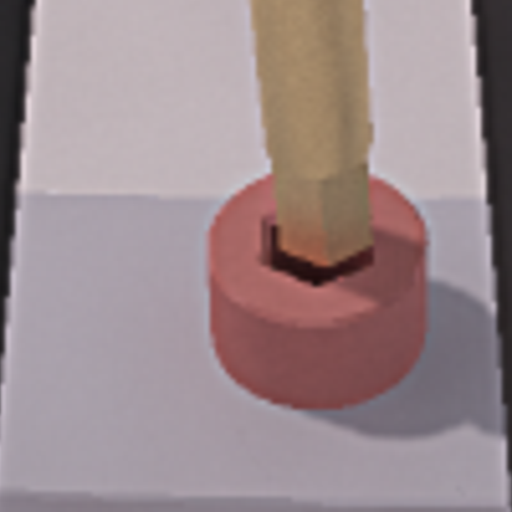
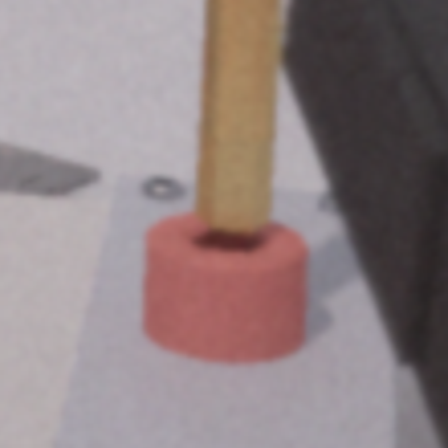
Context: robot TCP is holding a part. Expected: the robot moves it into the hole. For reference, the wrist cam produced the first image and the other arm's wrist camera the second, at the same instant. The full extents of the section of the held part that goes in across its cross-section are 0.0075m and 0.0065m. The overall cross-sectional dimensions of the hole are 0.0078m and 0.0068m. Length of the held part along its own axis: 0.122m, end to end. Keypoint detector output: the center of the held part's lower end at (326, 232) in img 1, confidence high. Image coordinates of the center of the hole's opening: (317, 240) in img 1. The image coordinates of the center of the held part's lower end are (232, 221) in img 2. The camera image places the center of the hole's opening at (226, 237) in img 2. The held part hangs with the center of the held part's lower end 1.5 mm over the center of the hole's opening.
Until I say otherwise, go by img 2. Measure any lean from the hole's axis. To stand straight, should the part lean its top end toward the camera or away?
away

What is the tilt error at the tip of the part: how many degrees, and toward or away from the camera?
3° away from the camera

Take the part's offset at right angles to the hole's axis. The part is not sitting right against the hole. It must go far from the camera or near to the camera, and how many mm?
Near to the camera, by 0.7 mm.
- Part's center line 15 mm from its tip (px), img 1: (314, 89)
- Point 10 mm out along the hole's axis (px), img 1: (315, 146)
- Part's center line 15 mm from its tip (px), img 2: (239, 79)
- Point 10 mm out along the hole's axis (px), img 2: (229, 141)
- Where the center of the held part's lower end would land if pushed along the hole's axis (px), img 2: (231, 235)
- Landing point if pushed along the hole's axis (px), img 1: (326, 245)
